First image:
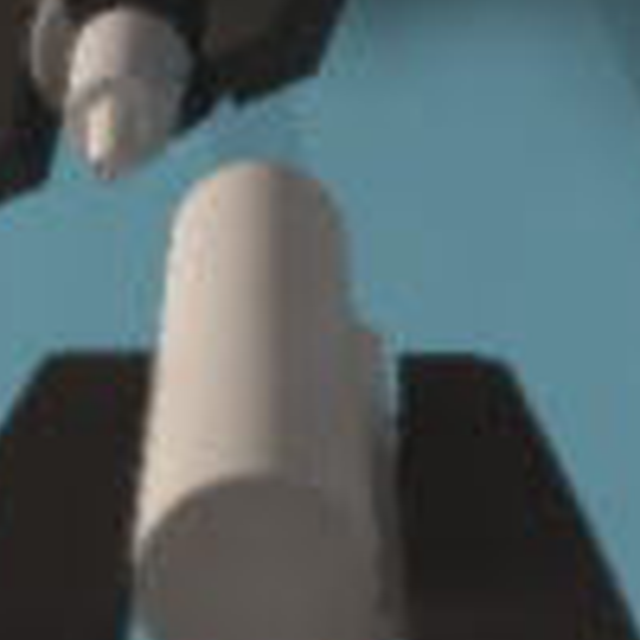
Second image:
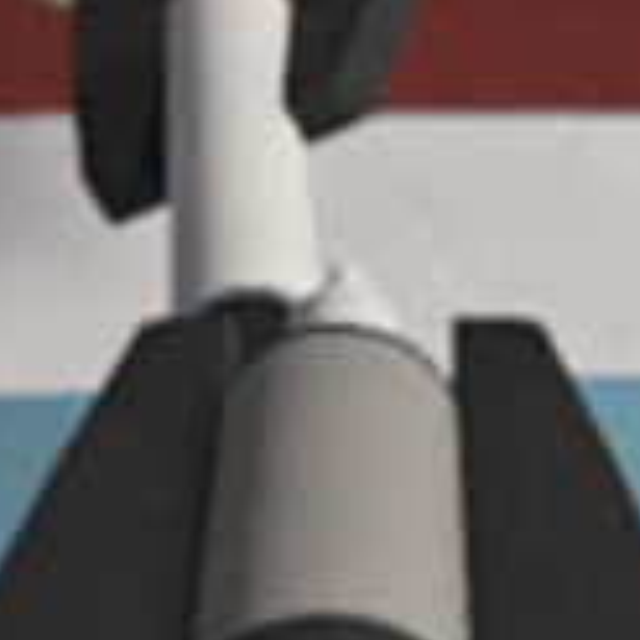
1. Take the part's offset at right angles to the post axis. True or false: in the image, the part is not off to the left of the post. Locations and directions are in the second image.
False

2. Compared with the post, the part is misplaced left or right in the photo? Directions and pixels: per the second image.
Left

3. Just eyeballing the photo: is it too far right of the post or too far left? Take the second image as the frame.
It's too far left.

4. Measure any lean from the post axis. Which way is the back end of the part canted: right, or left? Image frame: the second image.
It's canted left.

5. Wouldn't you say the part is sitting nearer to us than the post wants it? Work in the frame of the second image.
No

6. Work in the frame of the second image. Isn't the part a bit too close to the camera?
No

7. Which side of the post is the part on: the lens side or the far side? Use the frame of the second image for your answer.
the far side

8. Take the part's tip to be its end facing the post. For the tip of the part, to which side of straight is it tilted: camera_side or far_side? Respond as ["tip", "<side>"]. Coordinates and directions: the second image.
["tip", "far_side"]

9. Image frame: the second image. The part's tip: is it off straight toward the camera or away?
Away, by 8°.

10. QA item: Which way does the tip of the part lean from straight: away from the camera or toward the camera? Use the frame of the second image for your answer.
The tip leans 8° away from the camera.
